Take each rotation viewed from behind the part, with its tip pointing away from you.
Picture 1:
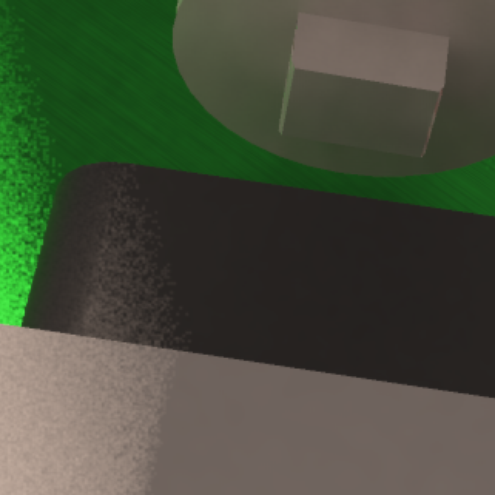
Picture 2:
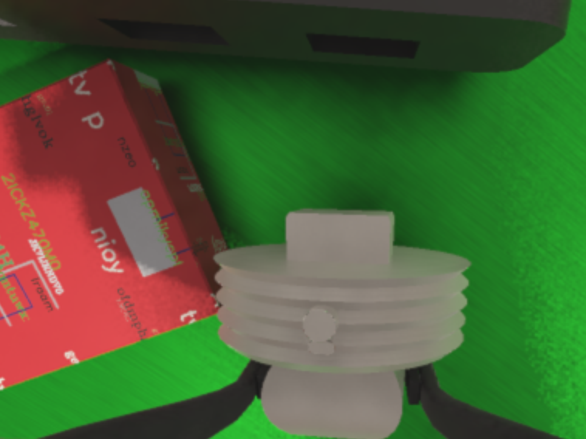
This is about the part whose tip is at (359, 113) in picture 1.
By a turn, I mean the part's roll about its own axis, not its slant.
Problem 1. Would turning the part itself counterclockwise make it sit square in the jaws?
no
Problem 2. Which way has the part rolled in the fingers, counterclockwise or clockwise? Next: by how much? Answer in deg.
5 degrees counterclockwise
